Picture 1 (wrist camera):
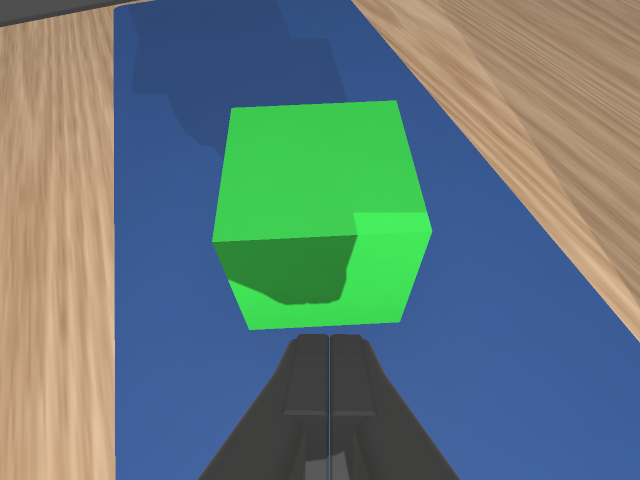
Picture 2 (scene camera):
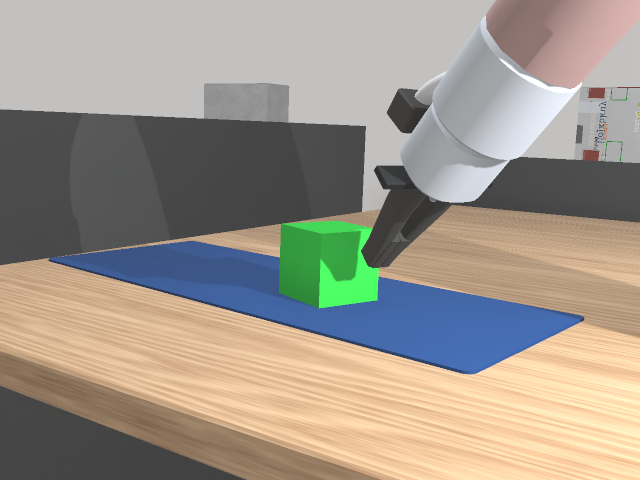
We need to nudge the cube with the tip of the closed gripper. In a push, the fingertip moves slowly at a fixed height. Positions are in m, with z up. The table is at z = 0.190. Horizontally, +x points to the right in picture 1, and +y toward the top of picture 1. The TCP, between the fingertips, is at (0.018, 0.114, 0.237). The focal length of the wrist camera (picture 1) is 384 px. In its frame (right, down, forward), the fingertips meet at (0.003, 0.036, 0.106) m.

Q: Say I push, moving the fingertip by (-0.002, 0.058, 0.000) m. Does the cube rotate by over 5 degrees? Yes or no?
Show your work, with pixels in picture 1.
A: The push goes from (329, 369) to (320, 208).
In picture 1, it goes mostly up.
The center of mass is at (319, 220). Projected to the push's height, it's at (318, 195).
The push's line passes through the center of mass.
Pushing up, through the center of mass, slides it with almost no turn.
Answer: No
